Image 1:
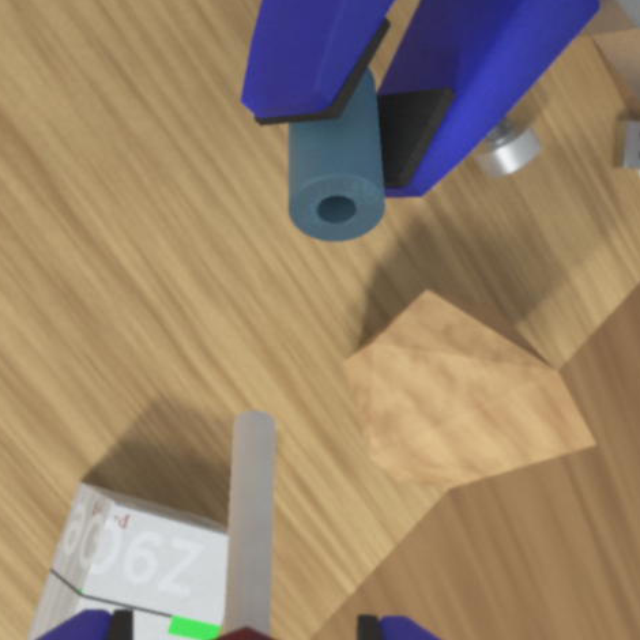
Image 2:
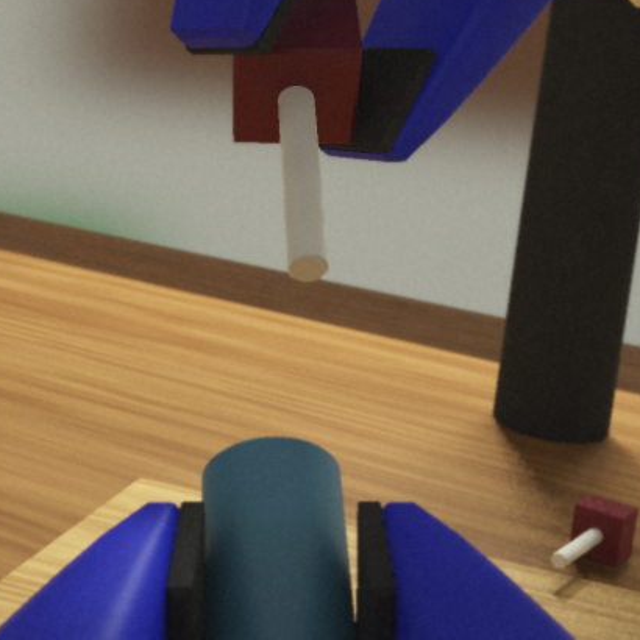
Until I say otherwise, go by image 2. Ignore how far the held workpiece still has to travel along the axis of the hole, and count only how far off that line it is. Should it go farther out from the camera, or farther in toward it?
Farther in toward the camera, 8 mm.
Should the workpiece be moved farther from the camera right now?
No
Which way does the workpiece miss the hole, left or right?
right
